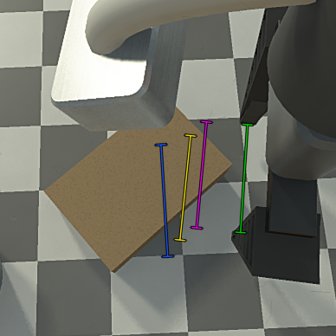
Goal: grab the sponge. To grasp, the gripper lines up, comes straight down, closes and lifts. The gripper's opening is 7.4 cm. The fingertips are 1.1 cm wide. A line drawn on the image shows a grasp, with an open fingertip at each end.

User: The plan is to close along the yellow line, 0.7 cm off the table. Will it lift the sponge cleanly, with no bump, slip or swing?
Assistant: No
